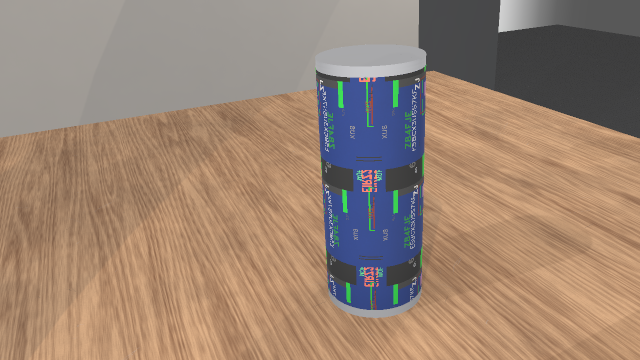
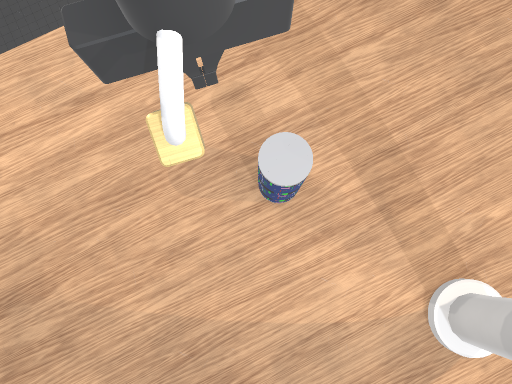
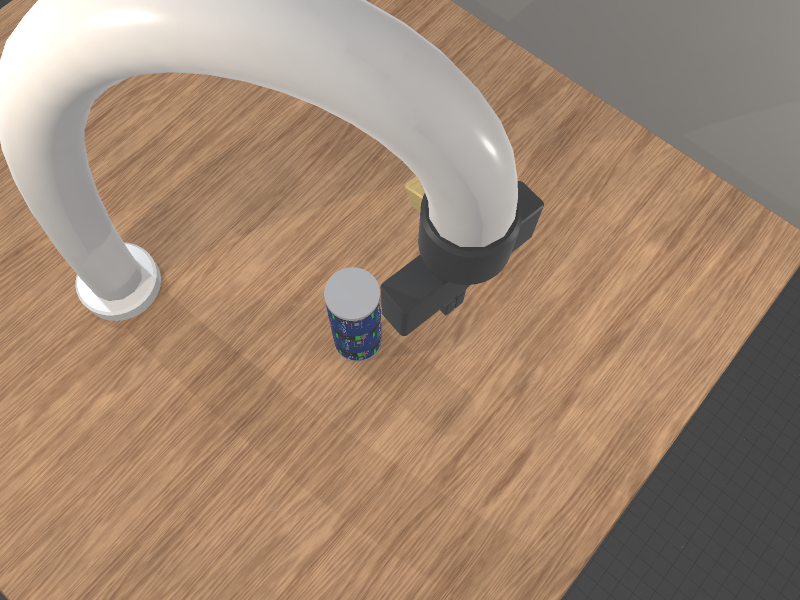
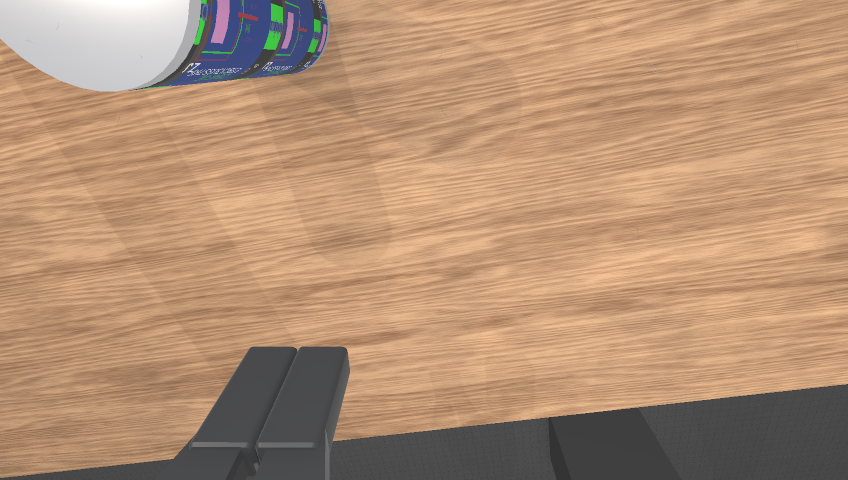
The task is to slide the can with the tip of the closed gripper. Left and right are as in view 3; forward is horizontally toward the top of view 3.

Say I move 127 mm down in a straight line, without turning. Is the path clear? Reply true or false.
true
